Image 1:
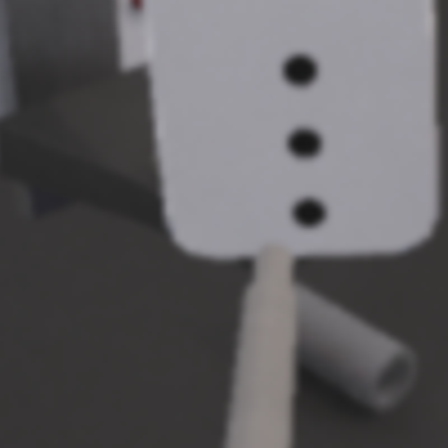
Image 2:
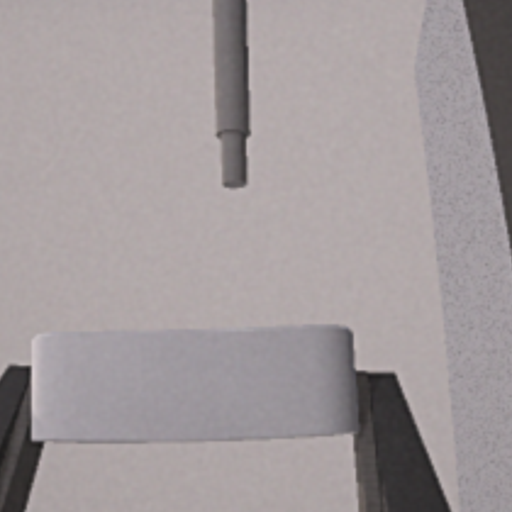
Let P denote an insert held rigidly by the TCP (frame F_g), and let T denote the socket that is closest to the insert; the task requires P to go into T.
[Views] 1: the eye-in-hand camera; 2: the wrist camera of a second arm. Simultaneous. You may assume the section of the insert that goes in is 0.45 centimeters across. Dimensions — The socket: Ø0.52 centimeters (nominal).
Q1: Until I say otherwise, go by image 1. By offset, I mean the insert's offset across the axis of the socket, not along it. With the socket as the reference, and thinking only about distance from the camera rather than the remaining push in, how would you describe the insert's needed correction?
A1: Closer to the camera

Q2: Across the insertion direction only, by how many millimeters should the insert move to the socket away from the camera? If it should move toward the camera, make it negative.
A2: -2.0 mm

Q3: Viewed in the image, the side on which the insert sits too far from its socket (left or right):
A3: Left

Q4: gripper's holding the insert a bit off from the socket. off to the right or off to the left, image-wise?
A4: to the left

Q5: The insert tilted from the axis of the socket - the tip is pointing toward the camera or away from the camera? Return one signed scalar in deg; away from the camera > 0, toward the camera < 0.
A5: 0

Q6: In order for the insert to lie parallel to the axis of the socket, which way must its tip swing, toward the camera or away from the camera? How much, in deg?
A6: 0°
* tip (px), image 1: (274, 257)
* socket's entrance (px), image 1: (304, 143)
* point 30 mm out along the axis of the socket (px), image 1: (297, 256)
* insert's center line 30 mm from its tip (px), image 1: (261, 403)
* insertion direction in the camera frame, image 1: [-0.02, -0.46, 0.89]
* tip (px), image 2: (234, 184)
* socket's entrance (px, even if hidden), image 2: (231, 345)
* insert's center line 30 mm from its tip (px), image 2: (230, 32)
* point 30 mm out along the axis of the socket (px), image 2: (225, 176)
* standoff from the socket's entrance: 0.0274 m
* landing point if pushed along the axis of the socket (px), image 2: (240, 342)
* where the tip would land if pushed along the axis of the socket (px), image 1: (283, 154)

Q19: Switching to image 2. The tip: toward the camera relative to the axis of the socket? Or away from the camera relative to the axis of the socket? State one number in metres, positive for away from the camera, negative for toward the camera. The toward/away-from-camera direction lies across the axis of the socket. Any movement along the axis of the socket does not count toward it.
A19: -0.0030

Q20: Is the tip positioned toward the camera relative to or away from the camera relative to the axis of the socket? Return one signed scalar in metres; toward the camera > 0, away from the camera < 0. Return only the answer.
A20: +0.0030
